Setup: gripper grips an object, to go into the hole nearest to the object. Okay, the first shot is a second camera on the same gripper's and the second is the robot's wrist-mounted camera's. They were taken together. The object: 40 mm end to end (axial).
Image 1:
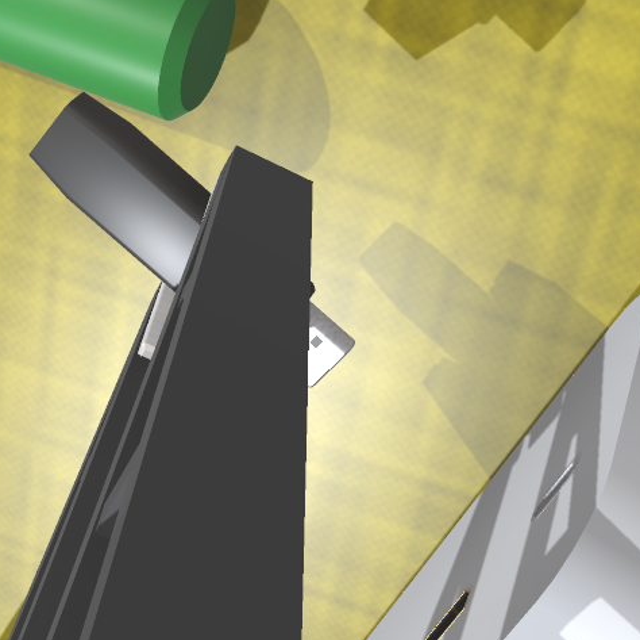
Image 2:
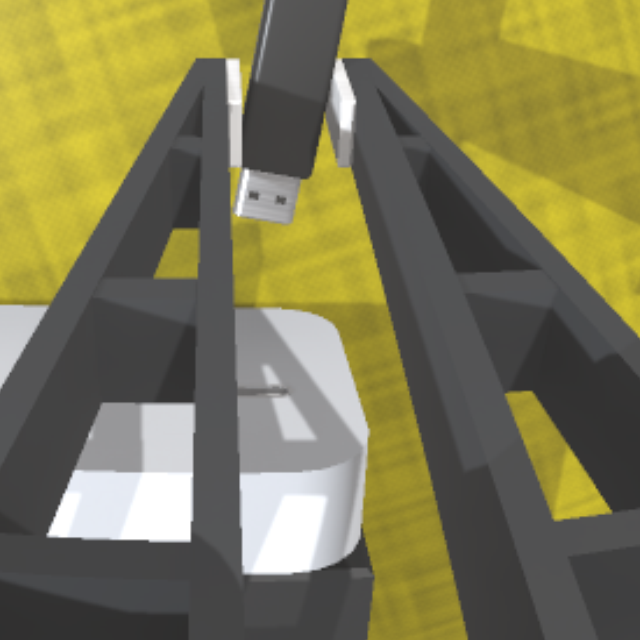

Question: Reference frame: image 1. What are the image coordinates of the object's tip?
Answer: (333, 365)
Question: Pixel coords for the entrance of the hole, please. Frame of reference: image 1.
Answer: (555, 489)
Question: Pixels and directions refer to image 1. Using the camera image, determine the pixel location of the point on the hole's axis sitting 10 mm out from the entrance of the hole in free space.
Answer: (478, 440)
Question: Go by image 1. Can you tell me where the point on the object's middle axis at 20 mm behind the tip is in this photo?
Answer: (194, 244)
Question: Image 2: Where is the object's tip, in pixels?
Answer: (262, 218)
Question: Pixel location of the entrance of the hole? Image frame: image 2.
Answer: (258, 391)
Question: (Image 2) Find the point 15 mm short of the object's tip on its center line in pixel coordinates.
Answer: (283, 111)
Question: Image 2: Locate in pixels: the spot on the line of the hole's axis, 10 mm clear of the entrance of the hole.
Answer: (260, 331)
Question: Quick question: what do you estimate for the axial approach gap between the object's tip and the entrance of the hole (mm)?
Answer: 28
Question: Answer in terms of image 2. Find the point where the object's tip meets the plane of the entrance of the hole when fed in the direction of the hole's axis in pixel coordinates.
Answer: (258, 400)
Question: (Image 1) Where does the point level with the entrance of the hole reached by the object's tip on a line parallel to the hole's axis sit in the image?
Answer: (549, 505)
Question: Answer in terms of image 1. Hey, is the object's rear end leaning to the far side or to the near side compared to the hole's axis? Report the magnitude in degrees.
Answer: 6.5° to the near side
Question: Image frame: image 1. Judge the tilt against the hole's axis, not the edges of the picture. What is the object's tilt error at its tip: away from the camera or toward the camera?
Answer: The tip is off by 6.5° away from the camera.
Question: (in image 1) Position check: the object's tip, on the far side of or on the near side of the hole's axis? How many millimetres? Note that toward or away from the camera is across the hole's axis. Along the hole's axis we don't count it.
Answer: 2 mm to the near side
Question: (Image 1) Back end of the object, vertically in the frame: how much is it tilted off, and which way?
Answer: 8.3°, up
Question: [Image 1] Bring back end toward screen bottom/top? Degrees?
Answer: Toward screen bottom, 8.3°
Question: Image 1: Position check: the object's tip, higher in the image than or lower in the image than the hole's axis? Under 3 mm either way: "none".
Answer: none
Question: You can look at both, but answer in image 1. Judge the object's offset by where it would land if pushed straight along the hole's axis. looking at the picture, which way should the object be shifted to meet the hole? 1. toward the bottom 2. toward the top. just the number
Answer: 2
